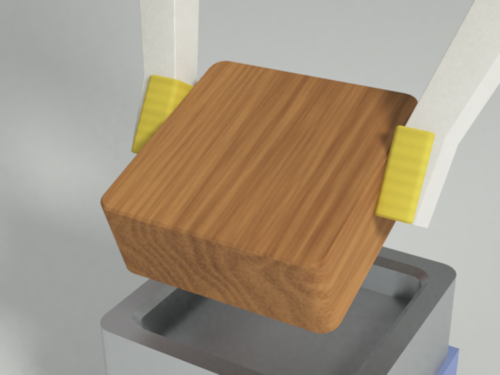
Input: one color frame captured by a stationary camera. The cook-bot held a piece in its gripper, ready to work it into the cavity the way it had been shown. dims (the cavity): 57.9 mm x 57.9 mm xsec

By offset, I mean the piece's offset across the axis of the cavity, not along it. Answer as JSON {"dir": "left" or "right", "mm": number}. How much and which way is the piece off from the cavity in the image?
{"dir": "left", "mm": 2.5}

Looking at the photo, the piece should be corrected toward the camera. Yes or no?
No

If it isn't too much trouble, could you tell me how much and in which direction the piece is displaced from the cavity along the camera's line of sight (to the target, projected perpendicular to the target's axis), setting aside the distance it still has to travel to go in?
6.1 mm toward the camera

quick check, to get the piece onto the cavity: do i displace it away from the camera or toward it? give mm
away from the camera, 6.1 mm

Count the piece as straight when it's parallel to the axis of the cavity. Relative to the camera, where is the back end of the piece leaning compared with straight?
Toward the camera

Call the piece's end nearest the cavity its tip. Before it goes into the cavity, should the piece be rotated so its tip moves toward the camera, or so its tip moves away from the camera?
It should be rotated so its tip moves toward the camera.

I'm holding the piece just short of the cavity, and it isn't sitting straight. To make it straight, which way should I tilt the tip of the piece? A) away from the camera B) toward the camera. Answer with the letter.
B

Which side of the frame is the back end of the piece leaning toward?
Left

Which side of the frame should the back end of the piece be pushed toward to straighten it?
Right

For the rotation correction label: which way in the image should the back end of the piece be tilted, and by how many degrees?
Right, 9°
